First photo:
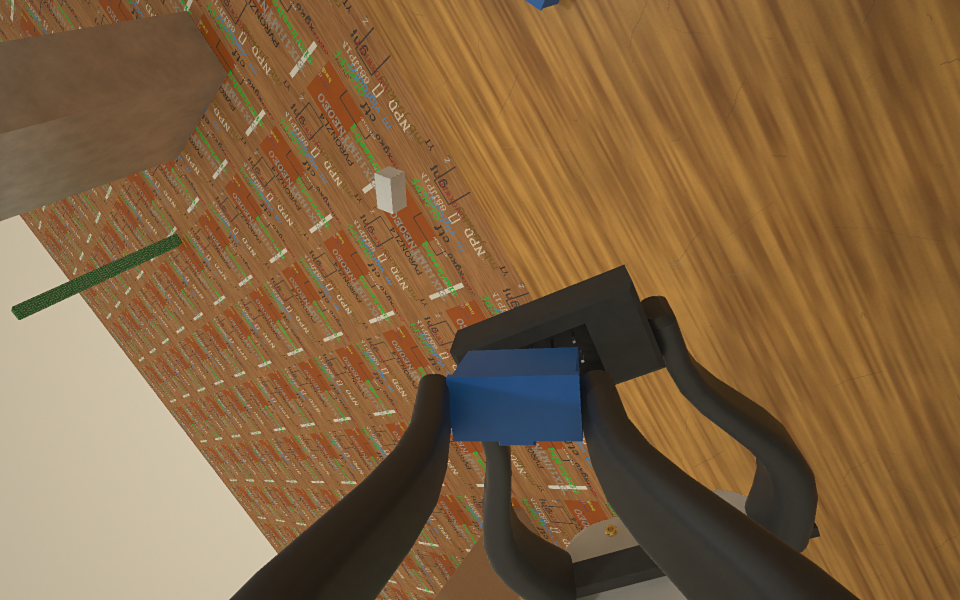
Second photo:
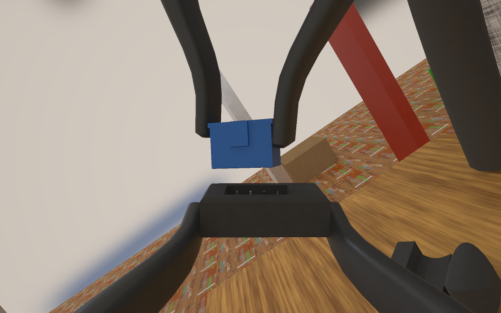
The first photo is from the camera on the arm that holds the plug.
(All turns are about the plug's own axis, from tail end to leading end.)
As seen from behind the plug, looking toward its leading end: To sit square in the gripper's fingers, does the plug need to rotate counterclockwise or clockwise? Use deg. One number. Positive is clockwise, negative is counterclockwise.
4
